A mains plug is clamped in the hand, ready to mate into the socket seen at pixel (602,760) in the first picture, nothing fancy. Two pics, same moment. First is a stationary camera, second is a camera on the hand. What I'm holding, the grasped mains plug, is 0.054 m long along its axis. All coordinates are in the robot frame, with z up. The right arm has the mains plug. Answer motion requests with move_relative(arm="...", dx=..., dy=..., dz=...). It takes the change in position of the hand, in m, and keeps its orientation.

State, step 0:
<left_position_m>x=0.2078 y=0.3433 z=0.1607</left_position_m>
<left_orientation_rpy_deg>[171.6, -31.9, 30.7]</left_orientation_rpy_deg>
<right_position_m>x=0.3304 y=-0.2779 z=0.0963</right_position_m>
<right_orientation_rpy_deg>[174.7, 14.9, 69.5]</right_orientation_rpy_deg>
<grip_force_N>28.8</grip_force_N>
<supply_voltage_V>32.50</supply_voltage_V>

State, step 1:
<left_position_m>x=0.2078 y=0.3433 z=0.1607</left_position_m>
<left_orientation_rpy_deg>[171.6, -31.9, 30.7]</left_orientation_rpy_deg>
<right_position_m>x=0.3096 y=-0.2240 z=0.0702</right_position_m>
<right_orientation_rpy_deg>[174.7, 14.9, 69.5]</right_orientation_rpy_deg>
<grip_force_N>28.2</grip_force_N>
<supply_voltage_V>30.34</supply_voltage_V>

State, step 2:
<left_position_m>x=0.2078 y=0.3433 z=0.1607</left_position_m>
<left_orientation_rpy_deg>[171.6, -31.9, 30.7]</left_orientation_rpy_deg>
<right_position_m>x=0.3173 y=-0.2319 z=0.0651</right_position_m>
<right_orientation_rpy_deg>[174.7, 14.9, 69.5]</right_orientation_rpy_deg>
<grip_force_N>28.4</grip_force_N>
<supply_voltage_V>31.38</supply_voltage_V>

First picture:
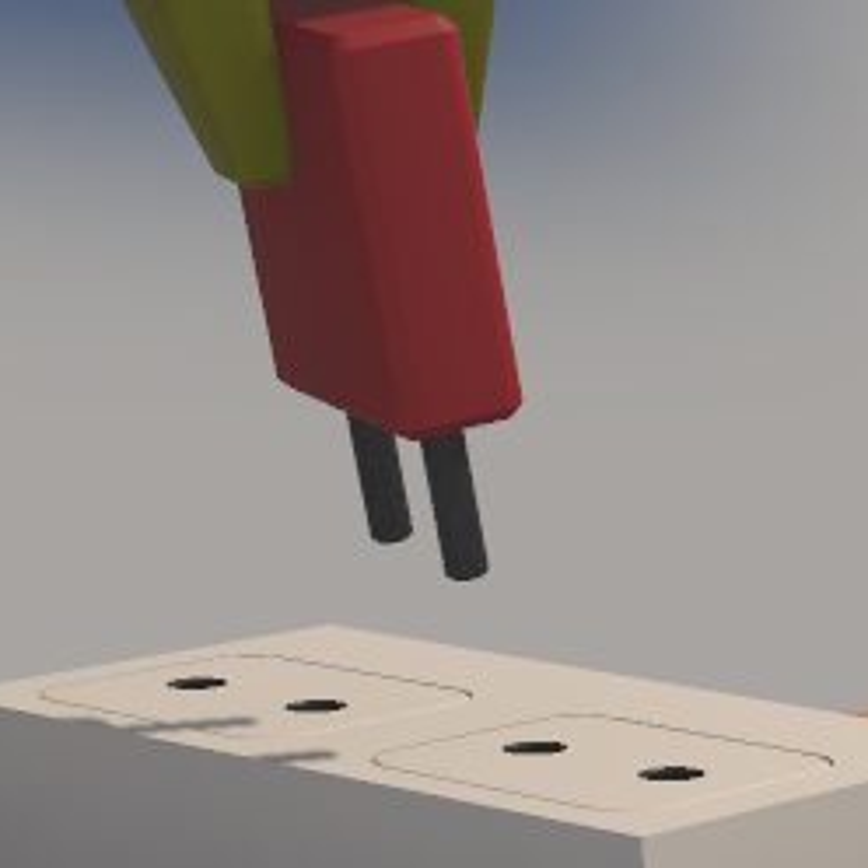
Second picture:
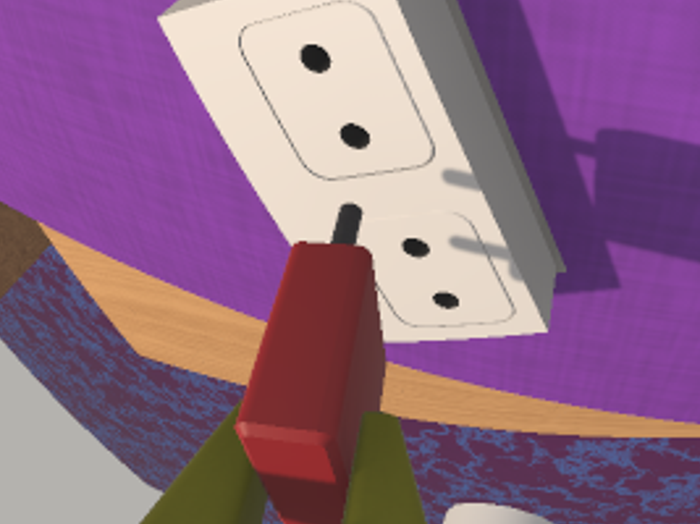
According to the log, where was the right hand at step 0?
x=0.3304 y=-0.2779 z=0.0963
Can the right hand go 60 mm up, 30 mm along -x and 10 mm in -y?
move_relative(arm="right", dx=-0.0300, dy=-0.0100, dz=0.0600)
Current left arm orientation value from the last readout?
[171.6, -31.9, 30.7]
